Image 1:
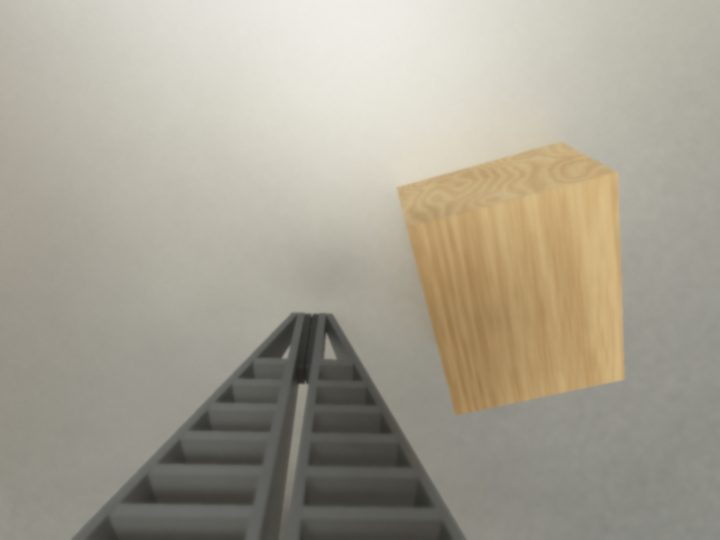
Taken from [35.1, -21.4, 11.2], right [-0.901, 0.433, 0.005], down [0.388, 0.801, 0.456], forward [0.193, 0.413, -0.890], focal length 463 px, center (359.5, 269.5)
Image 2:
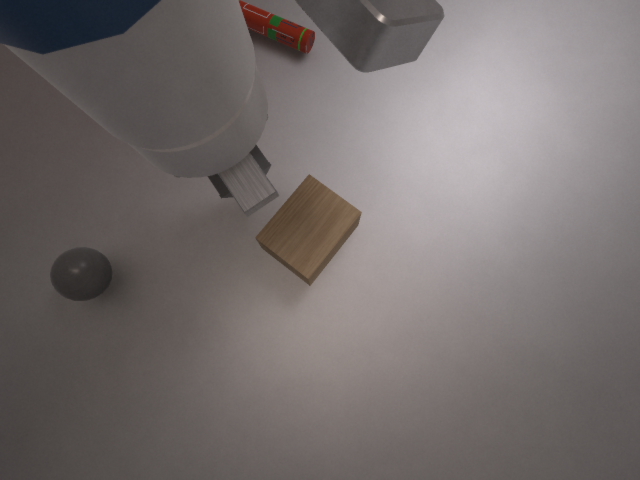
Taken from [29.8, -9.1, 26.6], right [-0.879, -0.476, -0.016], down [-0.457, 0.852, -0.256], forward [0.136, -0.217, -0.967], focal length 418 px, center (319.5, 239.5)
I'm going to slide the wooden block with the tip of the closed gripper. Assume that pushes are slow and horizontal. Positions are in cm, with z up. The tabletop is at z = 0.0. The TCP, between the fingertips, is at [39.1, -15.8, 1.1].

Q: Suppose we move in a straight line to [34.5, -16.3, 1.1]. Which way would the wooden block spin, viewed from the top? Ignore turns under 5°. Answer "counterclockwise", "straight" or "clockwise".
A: clockwise

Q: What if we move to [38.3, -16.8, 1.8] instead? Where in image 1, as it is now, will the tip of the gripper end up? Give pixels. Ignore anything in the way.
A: [317, 297]

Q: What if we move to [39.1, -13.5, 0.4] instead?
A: [351, 369]

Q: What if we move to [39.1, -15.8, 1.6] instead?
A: [310, 334]
